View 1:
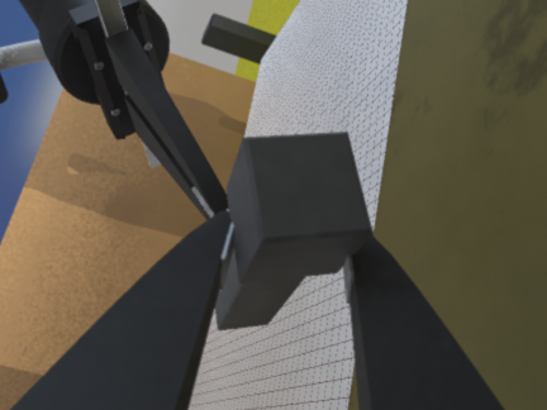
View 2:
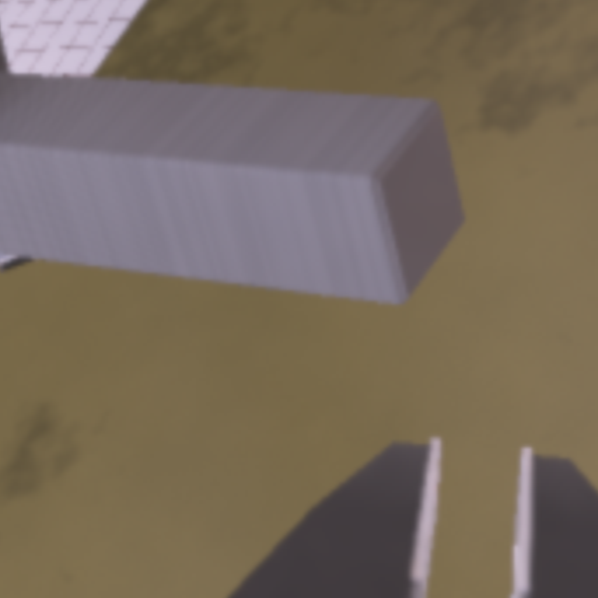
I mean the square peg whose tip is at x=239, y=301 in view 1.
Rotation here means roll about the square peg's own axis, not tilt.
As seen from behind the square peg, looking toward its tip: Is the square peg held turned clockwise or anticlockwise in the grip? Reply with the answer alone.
Anticlockwise

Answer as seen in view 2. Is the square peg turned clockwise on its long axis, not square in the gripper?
Yes

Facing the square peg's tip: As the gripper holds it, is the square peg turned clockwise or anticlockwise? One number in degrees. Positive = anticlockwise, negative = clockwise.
-15

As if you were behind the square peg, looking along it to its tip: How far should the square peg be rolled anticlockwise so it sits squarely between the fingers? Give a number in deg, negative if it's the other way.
-15
